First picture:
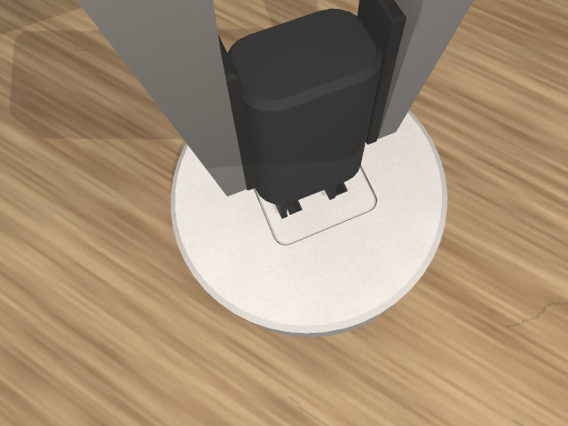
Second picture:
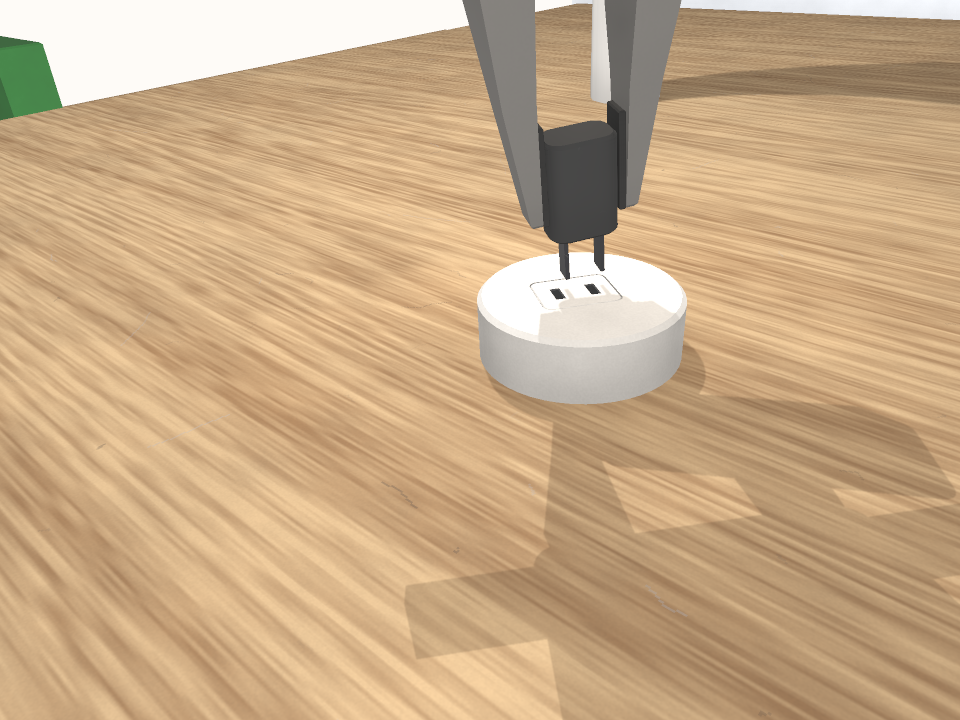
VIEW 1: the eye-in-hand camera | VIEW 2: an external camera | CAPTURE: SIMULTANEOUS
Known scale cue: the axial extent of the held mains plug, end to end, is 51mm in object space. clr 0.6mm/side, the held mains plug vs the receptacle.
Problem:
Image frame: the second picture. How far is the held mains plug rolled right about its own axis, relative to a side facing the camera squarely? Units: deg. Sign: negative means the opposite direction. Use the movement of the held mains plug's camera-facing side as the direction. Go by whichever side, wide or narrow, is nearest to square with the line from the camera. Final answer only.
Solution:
19
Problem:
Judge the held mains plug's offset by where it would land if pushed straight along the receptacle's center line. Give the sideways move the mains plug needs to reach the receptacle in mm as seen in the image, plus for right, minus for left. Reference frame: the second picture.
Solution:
-2.4 mm
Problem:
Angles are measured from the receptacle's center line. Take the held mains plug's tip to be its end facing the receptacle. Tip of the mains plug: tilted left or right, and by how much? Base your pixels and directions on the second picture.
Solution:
Right by 3°
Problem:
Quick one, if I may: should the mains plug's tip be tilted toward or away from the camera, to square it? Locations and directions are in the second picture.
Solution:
Toward
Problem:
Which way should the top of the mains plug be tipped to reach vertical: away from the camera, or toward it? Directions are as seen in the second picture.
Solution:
away
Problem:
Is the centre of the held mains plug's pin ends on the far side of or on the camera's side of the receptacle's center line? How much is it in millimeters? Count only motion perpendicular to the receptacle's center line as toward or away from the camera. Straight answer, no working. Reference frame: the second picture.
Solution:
Far side, 4.3 mm
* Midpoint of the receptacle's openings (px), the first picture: (312, 188)
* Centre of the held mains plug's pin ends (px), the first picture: (303, 198)
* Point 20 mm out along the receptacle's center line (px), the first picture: (309, 159)
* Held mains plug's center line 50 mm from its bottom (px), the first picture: (303, 55)
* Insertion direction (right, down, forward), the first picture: [0.08, 0.28, 0.96]
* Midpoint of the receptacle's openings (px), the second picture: (575, 291)
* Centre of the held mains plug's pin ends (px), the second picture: (582, 271)
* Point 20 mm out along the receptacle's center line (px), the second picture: (576, 237)
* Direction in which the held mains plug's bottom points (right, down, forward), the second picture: [0.12, 0.77, 0.62]
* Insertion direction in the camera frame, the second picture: [0.05, 0.86, 0.51]
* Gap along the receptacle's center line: 5.6 mm
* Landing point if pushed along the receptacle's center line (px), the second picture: (582, 286)
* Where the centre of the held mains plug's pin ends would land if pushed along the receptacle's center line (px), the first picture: (304, 205)
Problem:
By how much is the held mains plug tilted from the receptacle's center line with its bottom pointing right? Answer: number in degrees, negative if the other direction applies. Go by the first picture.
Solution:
-4
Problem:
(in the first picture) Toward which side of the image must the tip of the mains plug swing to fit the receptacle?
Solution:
Right
